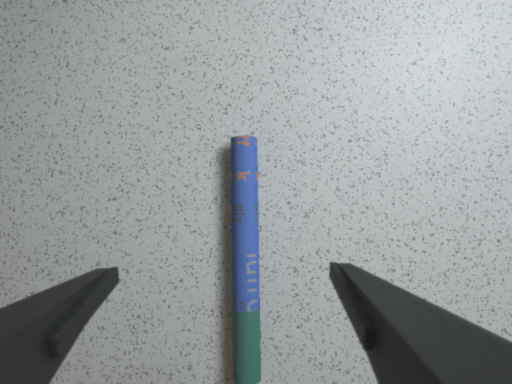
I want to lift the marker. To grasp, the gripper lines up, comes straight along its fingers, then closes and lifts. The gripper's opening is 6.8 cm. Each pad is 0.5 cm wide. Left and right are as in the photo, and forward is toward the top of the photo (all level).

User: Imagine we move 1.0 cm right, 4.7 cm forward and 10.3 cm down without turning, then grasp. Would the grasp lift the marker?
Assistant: Yes.
